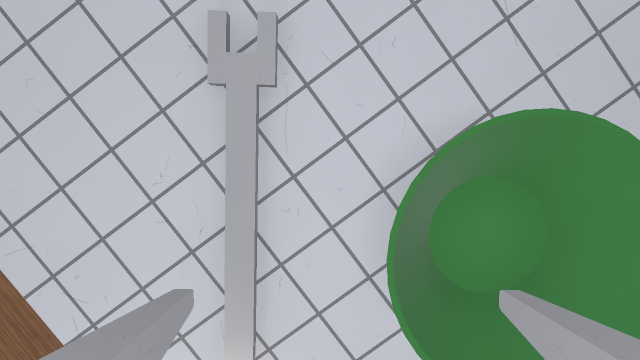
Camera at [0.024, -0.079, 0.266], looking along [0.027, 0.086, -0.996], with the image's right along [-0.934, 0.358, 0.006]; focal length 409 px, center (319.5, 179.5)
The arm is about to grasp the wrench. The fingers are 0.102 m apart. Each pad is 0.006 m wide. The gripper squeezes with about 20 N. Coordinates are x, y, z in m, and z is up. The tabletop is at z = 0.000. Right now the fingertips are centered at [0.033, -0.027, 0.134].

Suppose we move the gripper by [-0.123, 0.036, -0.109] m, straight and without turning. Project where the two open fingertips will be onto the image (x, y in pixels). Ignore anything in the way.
[461, 210] and [631, 211]

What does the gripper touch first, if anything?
The bowl

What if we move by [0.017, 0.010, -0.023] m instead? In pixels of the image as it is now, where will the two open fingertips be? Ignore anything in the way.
[180, 313] and [440, 314]

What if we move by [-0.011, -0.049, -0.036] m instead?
[198, 145] and [446, 147]

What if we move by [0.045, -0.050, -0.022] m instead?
[49, 197] and [318, 198]

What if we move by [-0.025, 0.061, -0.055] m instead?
[325, 350] and [537, 350]

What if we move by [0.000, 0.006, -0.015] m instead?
[211, 295] and [486, 296]

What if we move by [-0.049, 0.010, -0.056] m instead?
[334, 235] and [551, 236]

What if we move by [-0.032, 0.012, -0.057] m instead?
[301, 252] and [516, 253]

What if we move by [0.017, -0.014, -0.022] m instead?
[155, 258] and [419, 259]
